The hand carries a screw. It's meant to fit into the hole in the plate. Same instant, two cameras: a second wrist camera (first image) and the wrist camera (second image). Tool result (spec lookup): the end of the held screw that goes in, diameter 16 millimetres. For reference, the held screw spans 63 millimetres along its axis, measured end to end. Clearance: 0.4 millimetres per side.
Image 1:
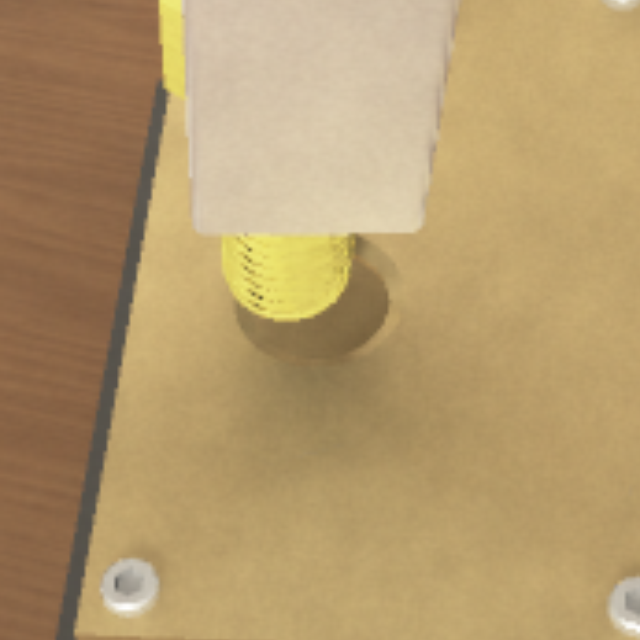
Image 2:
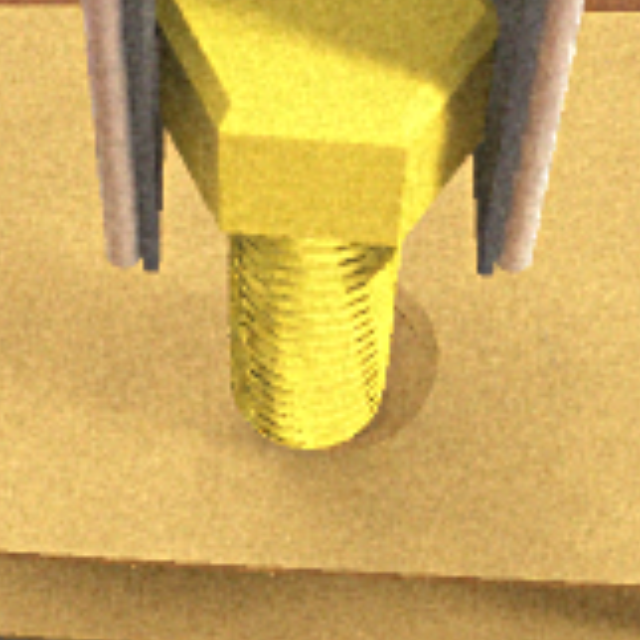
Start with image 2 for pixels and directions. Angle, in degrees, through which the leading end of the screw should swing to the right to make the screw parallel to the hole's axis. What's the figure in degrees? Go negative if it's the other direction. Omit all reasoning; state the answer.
11
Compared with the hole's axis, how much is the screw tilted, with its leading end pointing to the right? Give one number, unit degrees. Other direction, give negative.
-11
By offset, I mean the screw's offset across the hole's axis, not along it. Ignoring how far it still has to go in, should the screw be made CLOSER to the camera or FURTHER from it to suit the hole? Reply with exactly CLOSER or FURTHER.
FURTHER
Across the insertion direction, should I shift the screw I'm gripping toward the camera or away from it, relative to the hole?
I should shift it away from the camera.
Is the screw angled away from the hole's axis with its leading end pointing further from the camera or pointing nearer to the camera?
nearer
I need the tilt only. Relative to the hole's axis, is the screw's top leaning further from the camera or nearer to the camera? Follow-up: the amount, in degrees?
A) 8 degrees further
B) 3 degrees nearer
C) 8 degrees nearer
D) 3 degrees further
D
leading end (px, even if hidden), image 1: (286, 265)
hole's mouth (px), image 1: (319, 296)
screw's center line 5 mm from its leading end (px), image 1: (287, 245)
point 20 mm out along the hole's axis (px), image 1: (306, 189)
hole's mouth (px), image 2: (339, 359)
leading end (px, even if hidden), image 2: (307, 383)
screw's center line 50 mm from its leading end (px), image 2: (321, 95)
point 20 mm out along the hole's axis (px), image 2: (311, 278)
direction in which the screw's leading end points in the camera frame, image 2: [-0.03, 0.49, 0.87]
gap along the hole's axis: 2.9 mm
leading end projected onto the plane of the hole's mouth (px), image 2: (311, 393)
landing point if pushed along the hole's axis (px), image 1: (289, 279)
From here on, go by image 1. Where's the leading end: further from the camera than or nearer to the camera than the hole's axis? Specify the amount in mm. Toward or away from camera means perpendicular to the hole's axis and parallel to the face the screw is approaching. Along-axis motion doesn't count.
further, 3.2 mm
